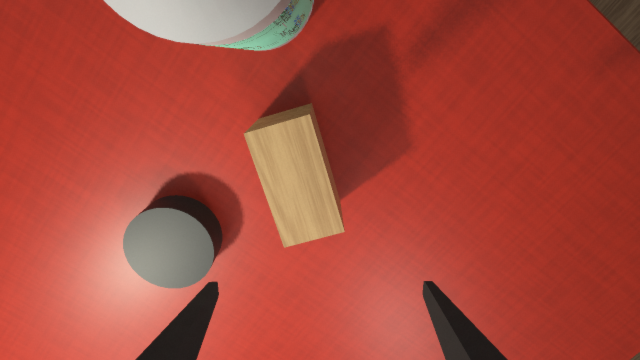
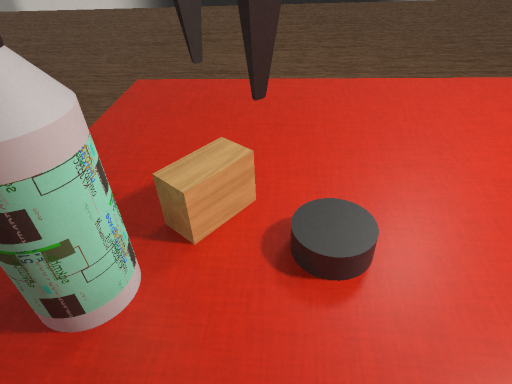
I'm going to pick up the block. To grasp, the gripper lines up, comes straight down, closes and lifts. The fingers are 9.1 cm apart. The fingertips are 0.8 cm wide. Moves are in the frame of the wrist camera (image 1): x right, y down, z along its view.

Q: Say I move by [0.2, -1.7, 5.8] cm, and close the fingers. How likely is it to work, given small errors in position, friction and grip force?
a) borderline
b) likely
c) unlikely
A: a

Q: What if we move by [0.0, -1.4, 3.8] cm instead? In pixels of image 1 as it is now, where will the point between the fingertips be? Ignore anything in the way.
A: [320, 242]

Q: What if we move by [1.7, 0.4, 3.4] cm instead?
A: [352, 277]
